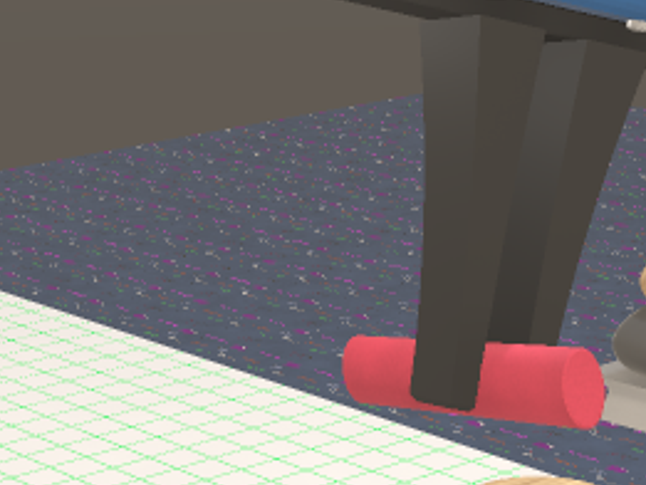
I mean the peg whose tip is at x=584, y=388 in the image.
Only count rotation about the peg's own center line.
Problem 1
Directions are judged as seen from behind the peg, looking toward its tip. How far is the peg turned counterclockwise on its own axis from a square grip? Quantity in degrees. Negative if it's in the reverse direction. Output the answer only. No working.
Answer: -16
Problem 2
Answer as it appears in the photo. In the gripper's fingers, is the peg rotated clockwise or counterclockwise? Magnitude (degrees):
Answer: counterclockwise, 16°
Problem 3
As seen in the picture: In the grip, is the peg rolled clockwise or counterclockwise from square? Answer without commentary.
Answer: counterclockwise
